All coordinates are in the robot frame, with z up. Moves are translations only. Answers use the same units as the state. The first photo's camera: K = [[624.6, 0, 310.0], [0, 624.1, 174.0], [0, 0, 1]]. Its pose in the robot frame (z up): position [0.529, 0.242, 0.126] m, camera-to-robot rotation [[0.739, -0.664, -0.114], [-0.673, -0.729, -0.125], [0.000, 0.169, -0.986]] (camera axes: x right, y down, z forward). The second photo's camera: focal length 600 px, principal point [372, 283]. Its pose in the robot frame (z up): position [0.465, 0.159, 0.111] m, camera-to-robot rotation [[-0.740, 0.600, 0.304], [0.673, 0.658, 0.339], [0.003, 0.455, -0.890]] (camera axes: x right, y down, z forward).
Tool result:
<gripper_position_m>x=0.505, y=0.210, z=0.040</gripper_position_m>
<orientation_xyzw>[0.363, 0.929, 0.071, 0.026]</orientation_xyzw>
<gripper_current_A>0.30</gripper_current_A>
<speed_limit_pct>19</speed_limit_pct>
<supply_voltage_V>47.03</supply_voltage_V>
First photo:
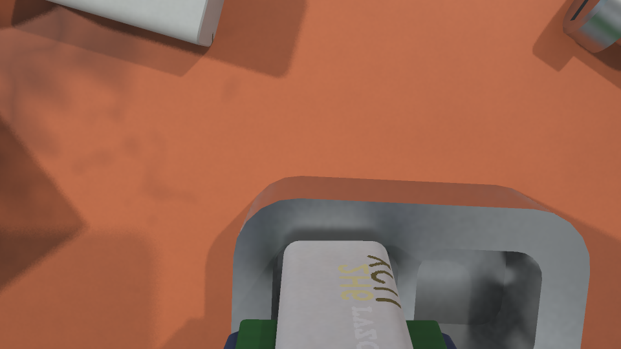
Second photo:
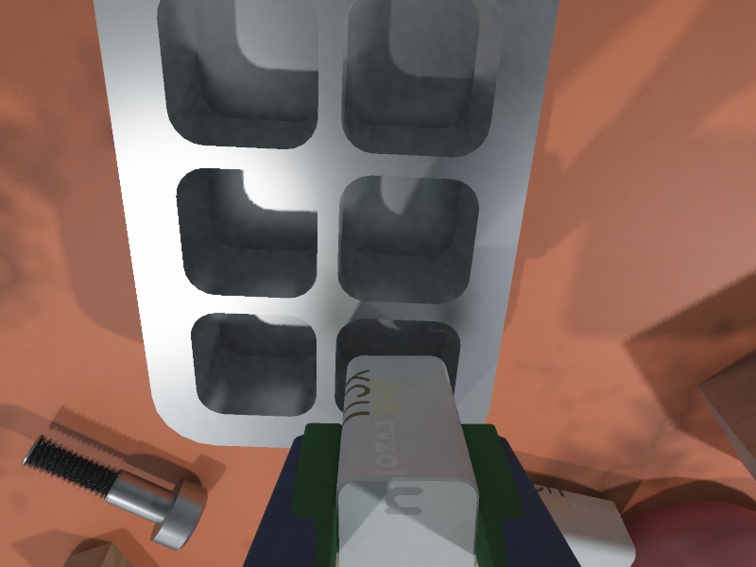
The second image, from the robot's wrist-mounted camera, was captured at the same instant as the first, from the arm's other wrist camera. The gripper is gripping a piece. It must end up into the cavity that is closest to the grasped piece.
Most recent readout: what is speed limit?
19%

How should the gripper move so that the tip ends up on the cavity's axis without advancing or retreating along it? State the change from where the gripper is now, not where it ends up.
x=-0.003, y=-0.003, z=0.000
